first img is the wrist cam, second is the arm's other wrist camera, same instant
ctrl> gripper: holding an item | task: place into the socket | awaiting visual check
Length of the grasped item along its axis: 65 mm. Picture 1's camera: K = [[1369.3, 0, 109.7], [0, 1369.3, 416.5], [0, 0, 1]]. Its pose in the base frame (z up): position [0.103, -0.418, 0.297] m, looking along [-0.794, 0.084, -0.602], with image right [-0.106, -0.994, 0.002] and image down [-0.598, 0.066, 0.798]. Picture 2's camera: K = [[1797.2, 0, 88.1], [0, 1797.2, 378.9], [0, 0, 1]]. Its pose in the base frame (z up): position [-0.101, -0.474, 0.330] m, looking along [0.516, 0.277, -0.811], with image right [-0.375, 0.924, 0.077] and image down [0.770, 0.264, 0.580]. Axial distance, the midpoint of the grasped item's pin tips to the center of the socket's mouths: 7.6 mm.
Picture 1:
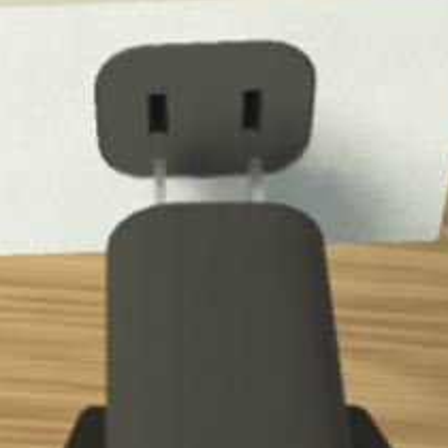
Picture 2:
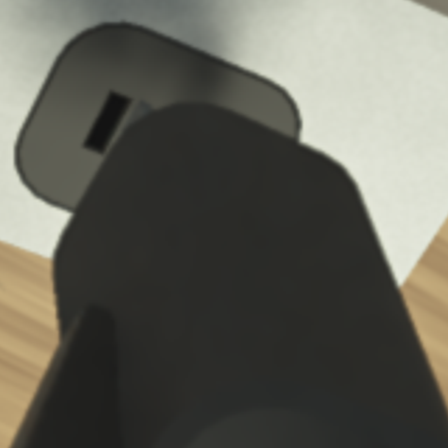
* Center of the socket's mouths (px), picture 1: (204, 113)
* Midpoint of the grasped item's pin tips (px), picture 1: (205, 173)
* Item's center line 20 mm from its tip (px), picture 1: (212, 284)
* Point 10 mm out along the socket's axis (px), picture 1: (208, 164)
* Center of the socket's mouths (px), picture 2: (158, 143)
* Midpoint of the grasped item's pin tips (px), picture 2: (183, 148)
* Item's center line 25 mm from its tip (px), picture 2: (214, 272)
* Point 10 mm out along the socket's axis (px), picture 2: (168, 187)
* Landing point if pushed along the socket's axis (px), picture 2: (175, 115)
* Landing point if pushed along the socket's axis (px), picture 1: (203, 135)
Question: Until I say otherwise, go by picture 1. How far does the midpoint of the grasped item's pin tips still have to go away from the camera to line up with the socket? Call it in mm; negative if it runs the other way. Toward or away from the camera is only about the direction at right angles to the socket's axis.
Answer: -3.8
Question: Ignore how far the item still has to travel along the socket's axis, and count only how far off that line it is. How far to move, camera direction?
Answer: 3.8 mm toward the camera.
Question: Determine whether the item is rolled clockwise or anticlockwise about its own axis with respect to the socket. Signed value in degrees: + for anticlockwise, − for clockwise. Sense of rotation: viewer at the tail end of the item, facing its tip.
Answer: -2
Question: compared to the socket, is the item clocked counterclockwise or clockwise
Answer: clockwise
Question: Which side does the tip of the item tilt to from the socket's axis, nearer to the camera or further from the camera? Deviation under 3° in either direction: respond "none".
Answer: none
